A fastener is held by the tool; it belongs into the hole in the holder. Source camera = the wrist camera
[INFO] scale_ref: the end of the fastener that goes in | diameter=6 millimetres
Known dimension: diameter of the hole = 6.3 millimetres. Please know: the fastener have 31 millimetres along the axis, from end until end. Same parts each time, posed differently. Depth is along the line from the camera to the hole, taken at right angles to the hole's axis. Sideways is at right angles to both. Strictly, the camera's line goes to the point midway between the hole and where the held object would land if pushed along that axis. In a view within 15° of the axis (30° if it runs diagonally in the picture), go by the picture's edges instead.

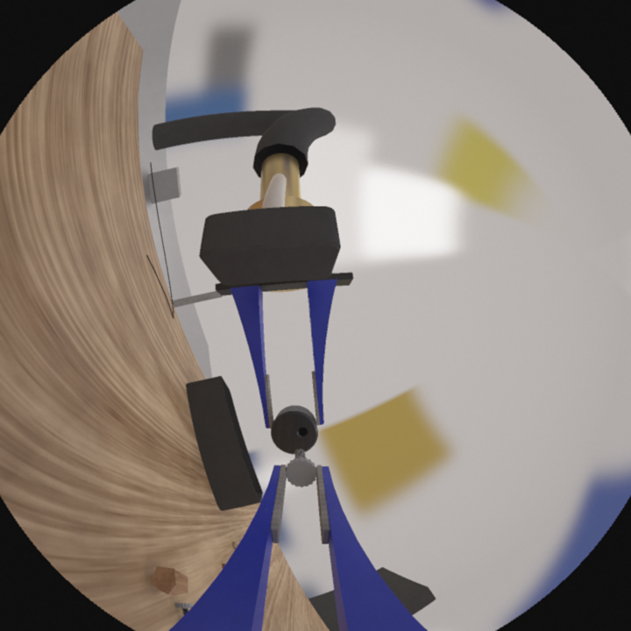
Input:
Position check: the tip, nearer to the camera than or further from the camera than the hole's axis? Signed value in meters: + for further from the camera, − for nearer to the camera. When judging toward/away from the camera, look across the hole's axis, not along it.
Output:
0.0053
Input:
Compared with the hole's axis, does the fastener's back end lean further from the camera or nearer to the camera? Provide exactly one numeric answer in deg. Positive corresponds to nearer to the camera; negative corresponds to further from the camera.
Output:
3
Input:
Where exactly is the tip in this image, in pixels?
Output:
(299, 453)
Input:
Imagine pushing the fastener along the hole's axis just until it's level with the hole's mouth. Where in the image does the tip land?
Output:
(300, 439)
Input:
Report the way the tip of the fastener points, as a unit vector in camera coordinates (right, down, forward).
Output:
[-0.09, 0.27, 0.96]

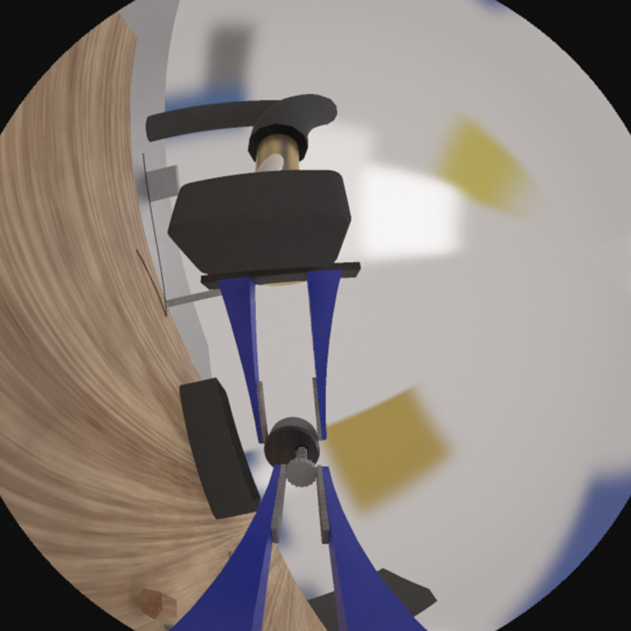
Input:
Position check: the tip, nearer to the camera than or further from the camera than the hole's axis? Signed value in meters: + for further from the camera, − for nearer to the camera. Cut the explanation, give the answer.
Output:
0.0000
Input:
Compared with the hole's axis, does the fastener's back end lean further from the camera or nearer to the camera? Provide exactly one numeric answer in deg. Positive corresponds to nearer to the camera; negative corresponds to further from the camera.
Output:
0
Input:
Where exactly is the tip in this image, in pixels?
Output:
(301, 451)
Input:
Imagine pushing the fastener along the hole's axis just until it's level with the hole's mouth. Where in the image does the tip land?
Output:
(301, 450)
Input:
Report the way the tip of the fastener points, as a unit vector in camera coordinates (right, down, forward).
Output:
[-0.05, 0.21, 0.98]

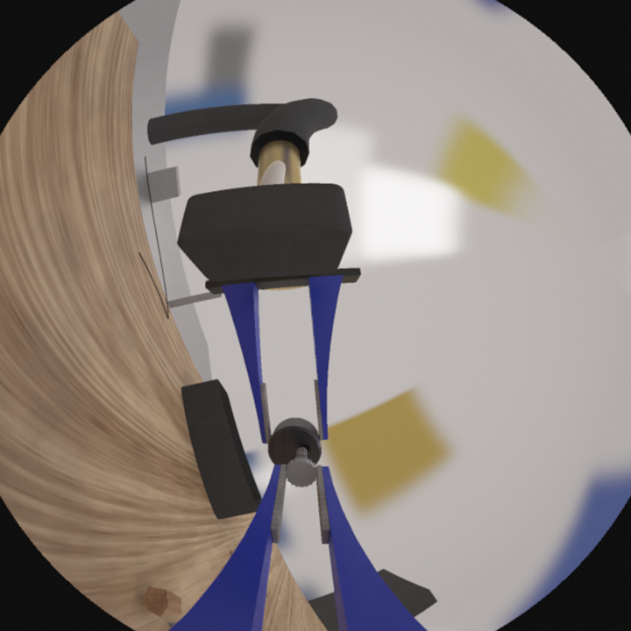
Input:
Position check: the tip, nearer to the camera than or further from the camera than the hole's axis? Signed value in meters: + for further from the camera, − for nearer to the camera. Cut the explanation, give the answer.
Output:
-0.0012
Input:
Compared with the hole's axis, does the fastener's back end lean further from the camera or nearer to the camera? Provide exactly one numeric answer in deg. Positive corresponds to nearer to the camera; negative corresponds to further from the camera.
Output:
0
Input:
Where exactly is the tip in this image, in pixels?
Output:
(301, 451)
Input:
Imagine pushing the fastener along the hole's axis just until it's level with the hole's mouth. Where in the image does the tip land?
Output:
(301, 448)
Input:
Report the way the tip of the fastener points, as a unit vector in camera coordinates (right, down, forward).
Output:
[-0.05, 0.22, 0.97]

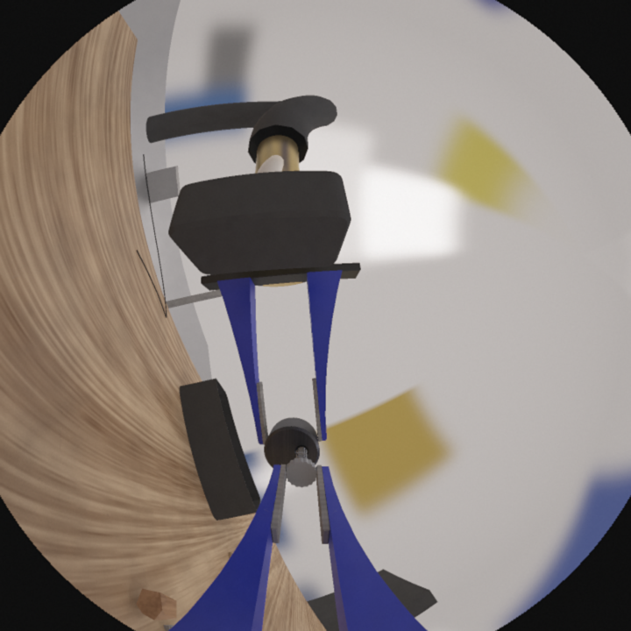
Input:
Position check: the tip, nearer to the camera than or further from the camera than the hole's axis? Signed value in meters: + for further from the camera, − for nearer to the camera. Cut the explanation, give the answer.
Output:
0.0000
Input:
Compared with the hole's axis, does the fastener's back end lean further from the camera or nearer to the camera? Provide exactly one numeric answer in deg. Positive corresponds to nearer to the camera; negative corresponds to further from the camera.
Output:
0
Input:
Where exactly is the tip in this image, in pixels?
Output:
(301, 451)
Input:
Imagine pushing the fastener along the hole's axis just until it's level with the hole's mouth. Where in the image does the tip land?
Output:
(301, 451)
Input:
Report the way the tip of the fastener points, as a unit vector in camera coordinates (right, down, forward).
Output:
[-0.05, 0.22, 0.97]

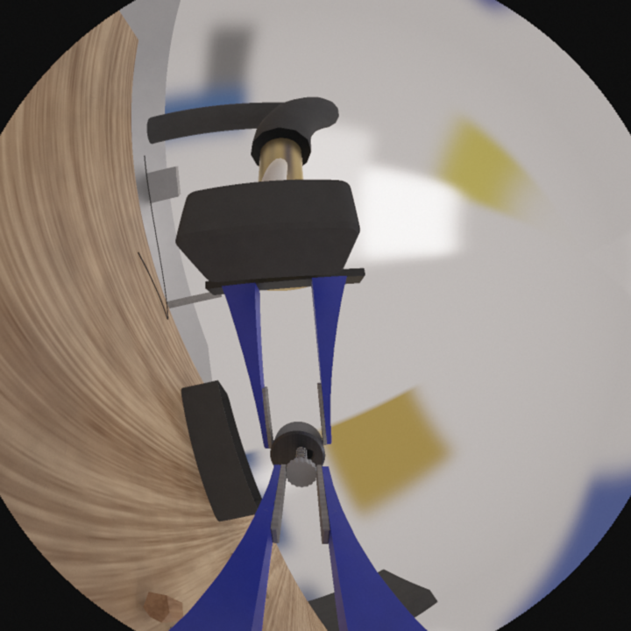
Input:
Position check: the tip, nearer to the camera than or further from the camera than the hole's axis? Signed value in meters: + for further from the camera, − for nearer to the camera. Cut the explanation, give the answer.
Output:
-0.0033
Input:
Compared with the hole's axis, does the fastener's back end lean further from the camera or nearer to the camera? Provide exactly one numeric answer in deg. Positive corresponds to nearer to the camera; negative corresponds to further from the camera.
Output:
0
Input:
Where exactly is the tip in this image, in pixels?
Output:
(301, 451)
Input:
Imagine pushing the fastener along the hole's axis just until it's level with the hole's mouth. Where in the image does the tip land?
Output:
(301, 450)
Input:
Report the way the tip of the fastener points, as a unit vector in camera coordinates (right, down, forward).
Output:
[-0.05, 0.22, 0.97]

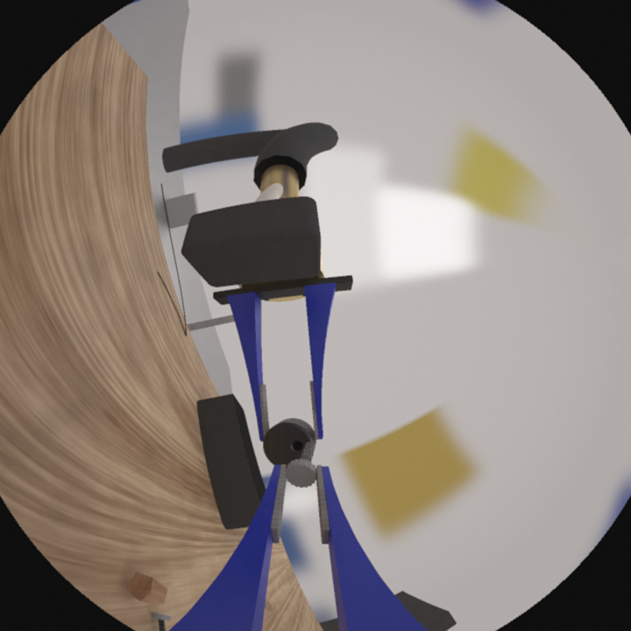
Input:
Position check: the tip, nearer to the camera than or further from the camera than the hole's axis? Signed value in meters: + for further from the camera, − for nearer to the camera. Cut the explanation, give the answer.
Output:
-0.0063
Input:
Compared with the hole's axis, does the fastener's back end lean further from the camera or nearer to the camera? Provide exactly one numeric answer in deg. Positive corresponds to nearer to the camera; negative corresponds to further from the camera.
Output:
-15
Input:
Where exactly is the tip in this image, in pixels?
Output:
(310, 446)
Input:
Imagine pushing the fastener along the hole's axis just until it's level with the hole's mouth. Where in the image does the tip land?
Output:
(311, 442)
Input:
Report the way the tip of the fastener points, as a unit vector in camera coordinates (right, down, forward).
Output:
[0.12, 0.07, 0.99]

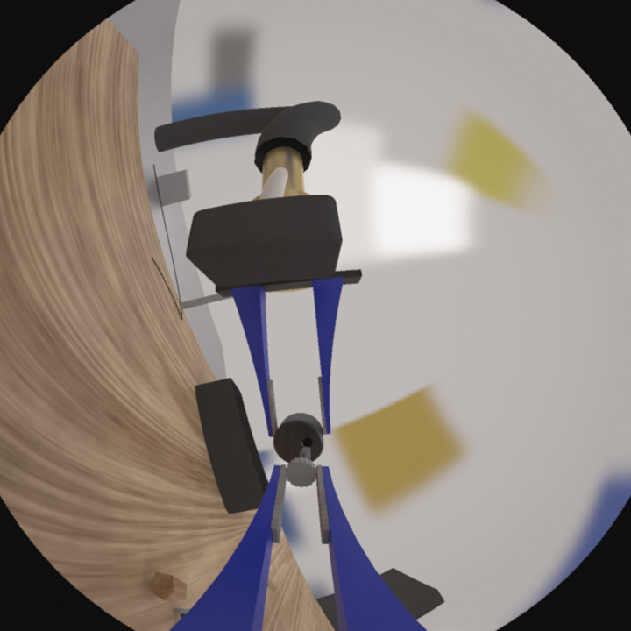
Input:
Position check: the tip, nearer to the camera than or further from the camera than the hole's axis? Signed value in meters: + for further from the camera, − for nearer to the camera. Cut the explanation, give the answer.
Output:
0.0000
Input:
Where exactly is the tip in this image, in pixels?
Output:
(306, 451)
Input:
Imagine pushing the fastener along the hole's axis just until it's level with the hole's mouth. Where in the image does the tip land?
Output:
(307, 442)
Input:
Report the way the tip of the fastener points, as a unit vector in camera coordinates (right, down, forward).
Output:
[0.04, 0.22, 0.98]

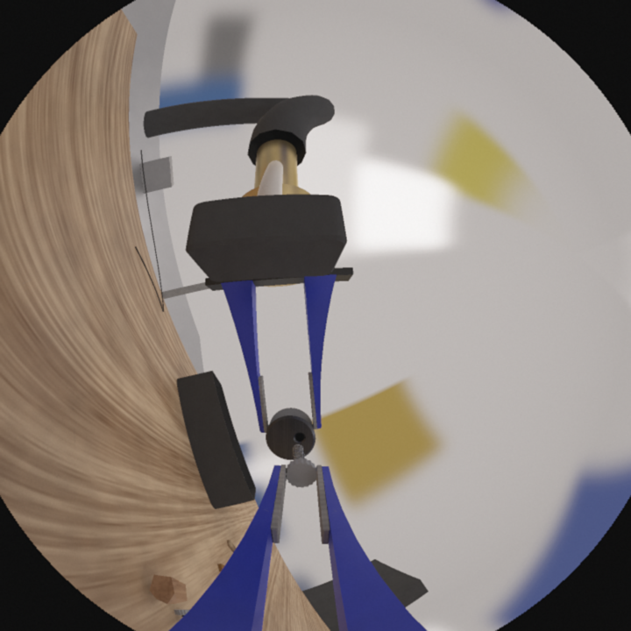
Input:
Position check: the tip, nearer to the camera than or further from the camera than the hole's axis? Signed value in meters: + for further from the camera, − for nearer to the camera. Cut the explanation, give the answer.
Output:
-0.0001
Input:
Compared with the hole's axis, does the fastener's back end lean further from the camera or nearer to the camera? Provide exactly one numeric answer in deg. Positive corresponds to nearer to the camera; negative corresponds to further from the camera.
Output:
-2
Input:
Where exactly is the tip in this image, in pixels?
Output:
(297, 448)
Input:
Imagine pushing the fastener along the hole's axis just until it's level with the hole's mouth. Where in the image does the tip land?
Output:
(297, 437)
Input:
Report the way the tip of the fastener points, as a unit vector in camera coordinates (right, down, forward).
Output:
[-0.13, 0.14, 0.98]
